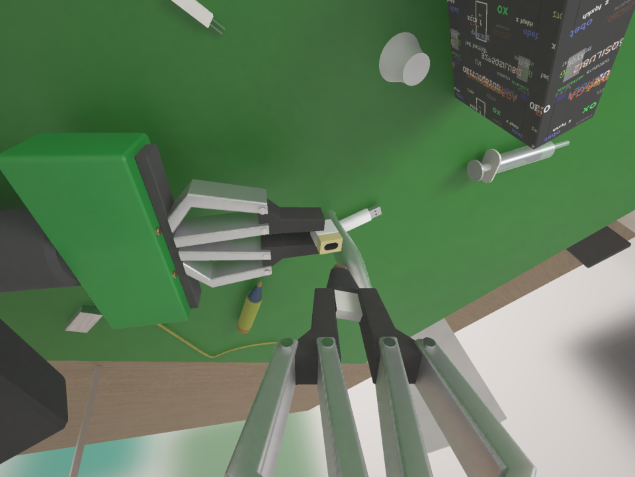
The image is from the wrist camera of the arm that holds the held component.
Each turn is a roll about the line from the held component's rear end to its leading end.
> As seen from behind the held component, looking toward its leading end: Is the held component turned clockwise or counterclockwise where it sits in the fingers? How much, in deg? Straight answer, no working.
clockwise, 12°

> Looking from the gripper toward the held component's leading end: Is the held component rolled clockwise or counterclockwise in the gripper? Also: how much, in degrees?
clockwise, 12°
